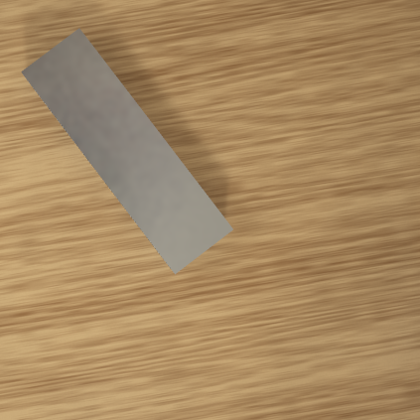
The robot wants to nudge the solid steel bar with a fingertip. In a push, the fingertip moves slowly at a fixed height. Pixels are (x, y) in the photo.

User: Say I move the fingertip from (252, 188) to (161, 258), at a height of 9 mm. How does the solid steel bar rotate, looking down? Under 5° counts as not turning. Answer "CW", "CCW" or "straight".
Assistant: CW
